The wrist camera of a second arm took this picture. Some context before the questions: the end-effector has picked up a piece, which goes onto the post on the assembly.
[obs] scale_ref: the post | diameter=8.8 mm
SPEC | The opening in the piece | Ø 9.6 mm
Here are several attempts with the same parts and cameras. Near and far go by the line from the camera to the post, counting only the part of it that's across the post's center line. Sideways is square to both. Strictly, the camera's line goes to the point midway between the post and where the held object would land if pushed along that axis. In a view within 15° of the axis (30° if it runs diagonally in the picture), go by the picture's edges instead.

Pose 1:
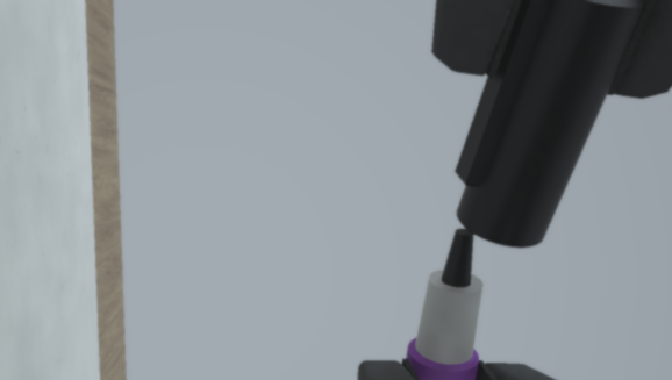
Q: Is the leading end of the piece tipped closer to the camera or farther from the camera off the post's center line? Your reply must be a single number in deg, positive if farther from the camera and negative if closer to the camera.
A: 4

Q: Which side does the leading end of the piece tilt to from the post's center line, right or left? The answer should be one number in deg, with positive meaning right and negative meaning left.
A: -9

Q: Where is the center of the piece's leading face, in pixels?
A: (498, 225)

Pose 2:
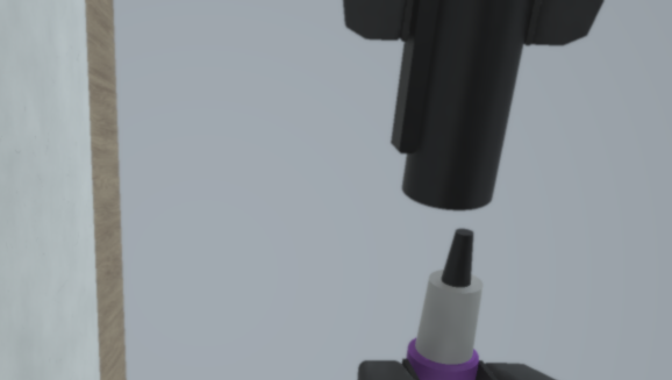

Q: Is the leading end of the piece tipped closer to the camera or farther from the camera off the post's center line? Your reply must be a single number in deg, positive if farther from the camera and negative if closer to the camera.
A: 1

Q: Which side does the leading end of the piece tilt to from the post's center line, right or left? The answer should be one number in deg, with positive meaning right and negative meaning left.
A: 0

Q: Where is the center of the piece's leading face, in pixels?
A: (446, 194)

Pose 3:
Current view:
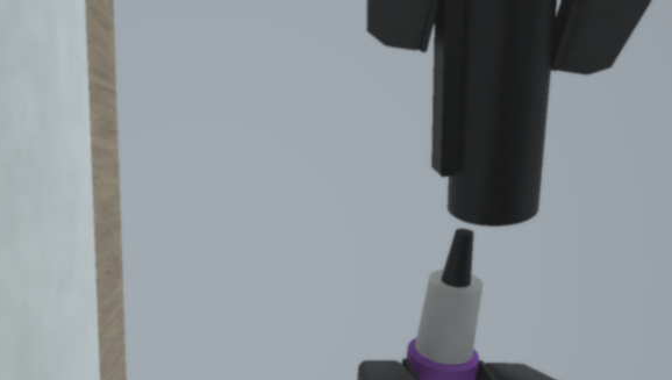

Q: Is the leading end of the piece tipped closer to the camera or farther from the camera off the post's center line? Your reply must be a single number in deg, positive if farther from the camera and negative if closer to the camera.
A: 3

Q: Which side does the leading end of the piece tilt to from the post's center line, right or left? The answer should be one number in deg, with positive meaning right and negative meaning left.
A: 7

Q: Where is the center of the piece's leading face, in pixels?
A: (492, 209)

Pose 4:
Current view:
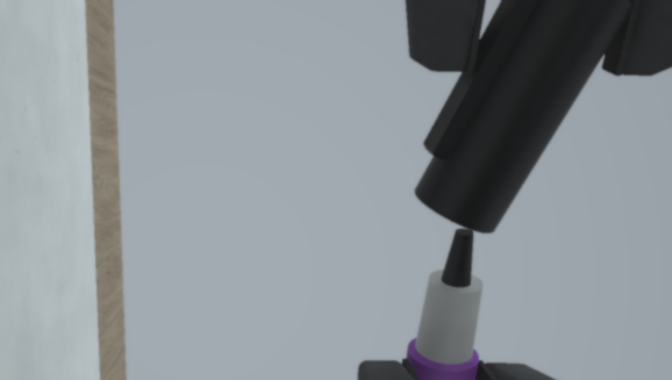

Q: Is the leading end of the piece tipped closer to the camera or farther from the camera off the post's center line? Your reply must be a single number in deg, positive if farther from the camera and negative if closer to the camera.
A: -8

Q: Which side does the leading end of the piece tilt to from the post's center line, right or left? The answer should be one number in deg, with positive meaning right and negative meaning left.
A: -20

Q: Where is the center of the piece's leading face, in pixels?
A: (453, 211)

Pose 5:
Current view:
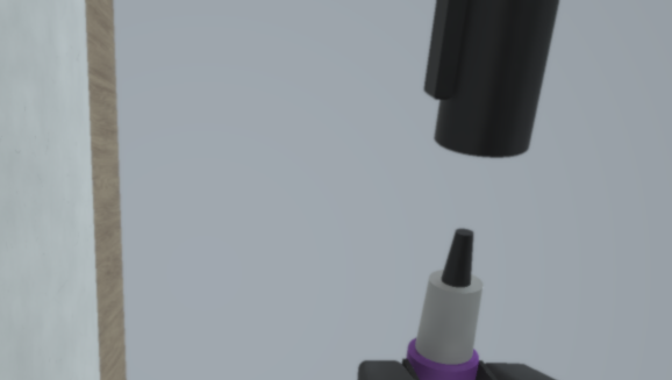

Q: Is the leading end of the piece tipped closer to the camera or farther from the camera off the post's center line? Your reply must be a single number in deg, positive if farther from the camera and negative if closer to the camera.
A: 0

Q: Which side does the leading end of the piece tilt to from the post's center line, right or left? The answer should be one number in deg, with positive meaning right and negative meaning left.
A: 0

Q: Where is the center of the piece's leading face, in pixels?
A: (480, 144)

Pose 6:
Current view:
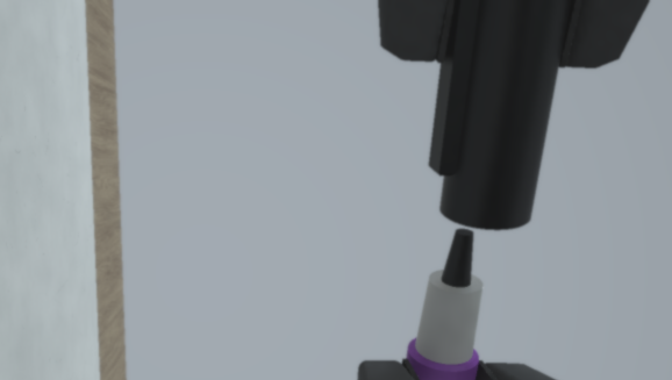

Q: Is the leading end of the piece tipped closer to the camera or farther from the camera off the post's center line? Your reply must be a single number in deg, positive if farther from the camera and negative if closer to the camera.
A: -1

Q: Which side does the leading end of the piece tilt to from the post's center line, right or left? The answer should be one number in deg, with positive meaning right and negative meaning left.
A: 2

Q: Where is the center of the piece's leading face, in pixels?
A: (484, 214)

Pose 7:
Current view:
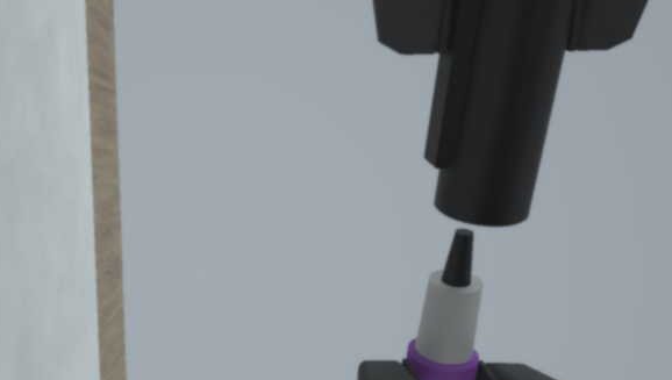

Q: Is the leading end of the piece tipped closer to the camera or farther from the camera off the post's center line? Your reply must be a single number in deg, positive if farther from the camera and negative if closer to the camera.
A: 0

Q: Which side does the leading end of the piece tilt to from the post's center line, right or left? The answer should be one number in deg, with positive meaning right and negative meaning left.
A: 0

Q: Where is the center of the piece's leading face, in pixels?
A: (480, 209)

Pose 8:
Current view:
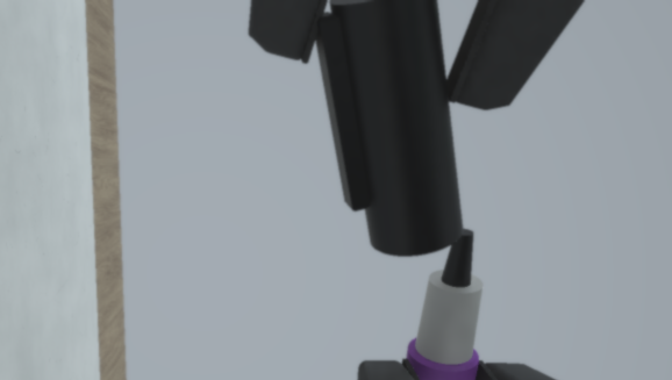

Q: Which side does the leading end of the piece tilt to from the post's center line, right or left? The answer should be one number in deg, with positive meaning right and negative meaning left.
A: 14

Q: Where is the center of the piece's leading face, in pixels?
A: (416, 236)
